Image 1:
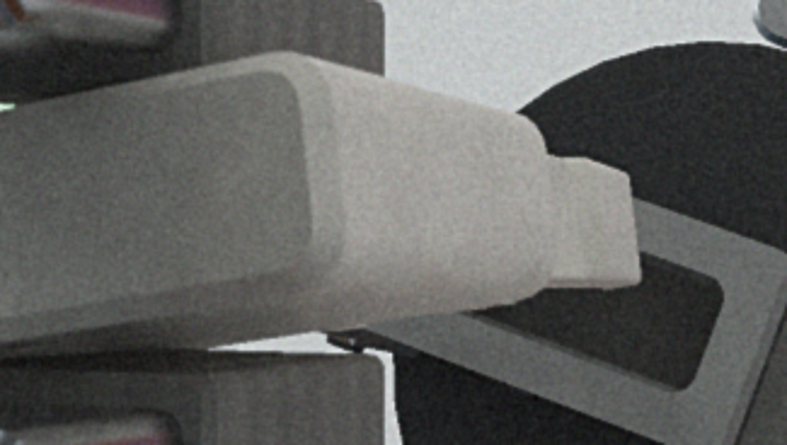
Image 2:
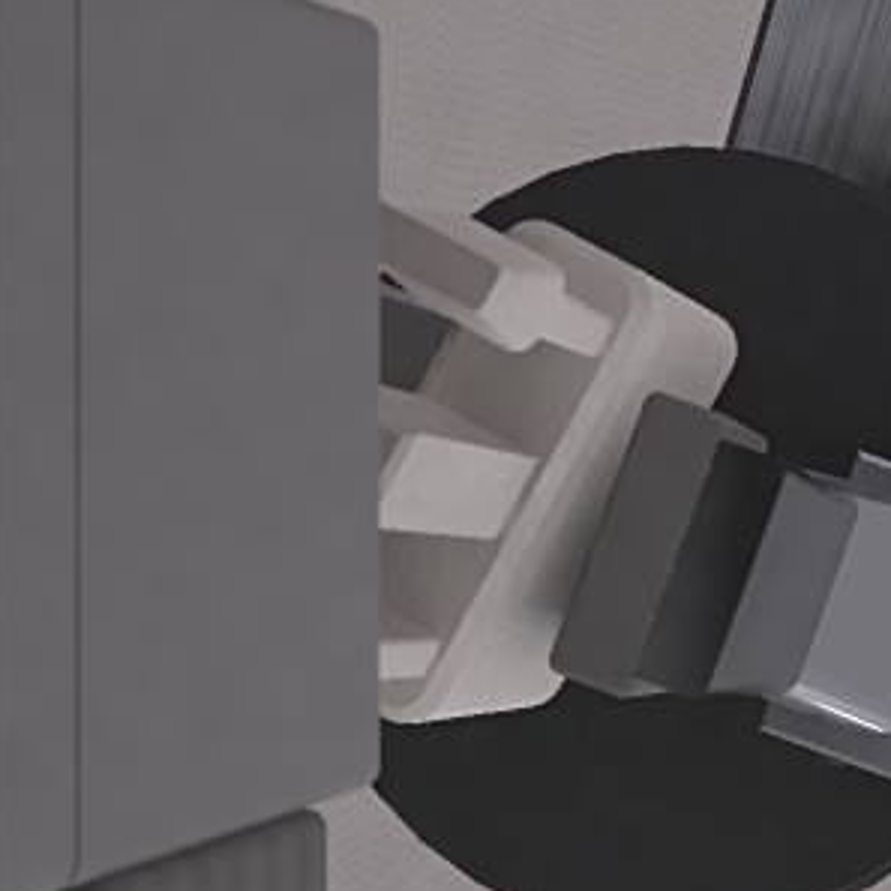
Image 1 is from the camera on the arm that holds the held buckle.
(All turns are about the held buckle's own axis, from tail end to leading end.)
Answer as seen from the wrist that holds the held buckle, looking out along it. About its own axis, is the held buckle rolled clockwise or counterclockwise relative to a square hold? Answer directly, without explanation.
counterclockwise

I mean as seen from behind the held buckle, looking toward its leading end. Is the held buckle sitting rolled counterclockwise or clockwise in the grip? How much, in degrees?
counterclockwise, 8.8 degrees
